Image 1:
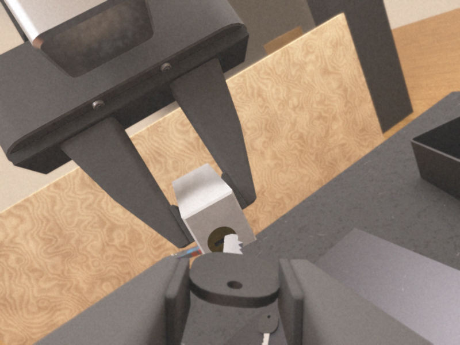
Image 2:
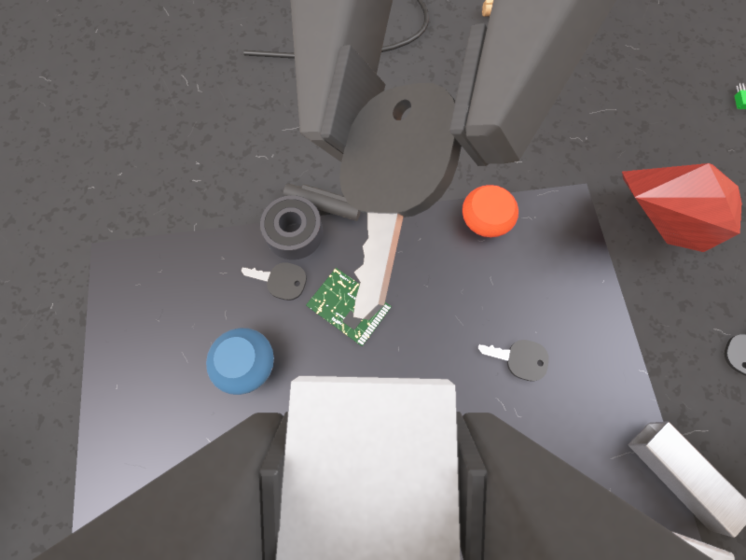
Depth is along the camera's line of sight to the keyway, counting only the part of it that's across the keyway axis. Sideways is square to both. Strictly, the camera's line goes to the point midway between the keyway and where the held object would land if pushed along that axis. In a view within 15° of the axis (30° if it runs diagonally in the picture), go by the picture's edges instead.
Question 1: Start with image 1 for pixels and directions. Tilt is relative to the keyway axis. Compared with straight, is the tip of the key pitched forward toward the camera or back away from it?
The tip is pitched back away from the camera.
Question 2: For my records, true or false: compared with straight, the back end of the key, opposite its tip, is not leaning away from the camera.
True
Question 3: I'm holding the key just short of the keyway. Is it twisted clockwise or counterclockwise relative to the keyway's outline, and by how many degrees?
Clockwise, 32 degrees.
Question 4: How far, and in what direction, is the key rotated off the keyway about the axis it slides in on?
32 degrees clockwise
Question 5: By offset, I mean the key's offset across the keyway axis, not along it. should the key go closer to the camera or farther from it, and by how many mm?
farther from the camera, 6 mm
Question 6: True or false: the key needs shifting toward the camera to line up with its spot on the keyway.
False
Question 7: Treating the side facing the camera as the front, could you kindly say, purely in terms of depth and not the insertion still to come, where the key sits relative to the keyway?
In front of it
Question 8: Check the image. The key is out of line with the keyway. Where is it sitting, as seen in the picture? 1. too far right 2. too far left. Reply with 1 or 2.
1
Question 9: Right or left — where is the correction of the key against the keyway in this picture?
Left
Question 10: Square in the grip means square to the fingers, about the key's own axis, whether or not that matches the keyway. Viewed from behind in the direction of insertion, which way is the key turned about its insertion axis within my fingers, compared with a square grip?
Clockwise
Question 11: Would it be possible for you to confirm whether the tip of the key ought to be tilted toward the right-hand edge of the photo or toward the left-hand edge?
It ought to be tilted toward the left-hand edge.
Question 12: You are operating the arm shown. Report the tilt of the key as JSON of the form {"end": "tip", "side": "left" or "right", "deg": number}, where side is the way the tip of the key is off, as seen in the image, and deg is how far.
{"end": "tip", "side": "right", "deg": 11}
